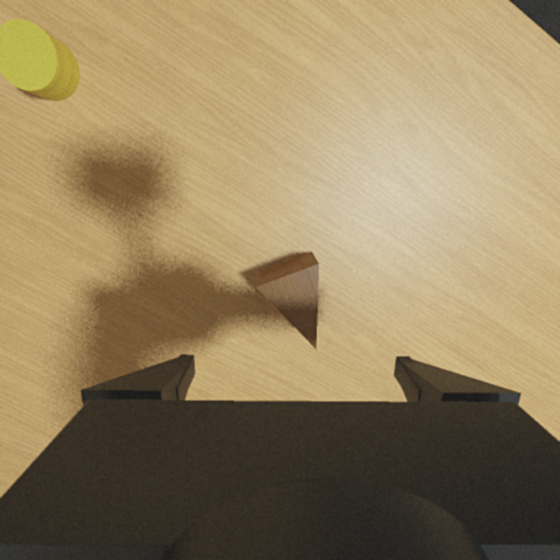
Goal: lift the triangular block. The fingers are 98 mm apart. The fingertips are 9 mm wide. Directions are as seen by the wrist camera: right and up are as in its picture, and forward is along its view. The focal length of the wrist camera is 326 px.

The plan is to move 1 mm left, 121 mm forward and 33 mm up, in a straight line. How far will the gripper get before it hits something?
About 107 mm

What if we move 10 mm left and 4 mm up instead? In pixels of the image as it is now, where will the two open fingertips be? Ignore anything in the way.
(174, 355) and (373, 357)

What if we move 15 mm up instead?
(195, 333) and (394, 335)

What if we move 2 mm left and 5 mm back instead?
(189, 367) and (394, 368)

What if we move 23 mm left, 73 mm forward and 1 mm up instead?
(189, 336) and (326, 337)

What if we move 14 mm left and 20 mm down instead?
(165, 404) and (365, 406)

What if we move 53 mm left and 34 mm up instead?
(86, 295) and (286, 298)

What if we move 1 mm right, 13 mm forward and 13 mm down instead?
(203, 381) and (387, 383)

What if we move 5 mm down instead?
(195, 375) and (394, 377)
